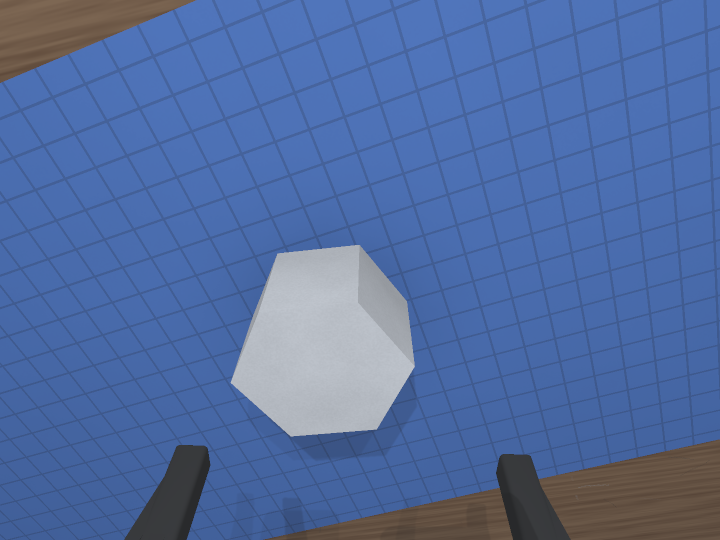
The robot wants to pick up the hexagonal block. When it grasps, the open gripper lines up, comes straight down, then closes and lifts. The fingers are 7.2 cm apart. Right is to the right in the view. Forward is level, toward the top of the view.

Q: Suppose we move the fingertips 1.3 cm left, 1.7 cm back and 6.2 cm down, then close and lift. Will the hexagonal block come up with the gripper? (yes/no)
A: yes

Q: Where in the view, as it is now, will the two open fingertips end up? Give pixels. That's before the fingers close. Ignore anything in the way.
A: (225, 353) and (420, 359)

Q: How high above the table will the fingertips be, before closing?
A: 2.7 cm

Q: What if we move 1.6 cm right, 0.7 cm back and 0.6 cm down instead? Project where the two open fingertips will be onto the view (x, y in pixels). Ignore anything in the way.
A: (279, 457) and (549, 464)
